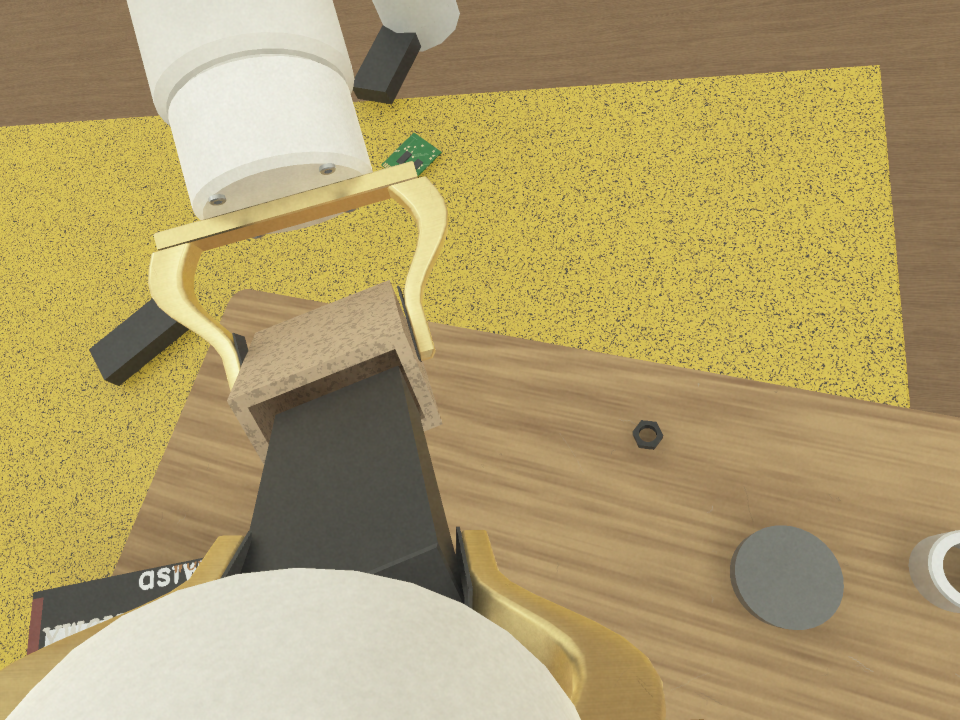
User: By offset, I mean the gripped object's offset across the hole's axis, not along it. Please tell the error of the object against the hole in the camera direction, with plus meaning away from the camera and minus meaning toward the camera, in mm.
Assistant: -1.7 mm

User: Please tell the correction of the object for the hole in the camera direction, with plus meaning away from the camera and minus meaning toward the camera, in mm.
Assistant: +1.7 mm

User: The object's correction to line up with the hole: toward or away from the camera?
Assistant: Away

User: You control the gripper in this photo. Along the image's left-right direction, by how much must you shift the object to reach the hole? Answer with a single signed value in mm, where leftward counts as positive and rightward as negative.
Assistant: +2.6 mm

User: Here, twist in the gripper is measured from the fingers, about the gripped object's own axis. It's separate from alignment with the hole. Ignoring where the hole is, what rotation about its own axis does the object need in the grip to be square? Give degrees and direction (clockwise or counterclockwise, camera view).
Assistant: 22° clockwise

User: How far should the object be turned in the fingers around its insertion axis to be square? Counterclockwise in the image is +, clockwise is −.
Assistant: -22°

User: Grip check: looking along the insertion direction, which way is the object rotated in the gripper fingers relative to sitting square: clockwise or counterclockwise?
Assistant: Counterclockwise
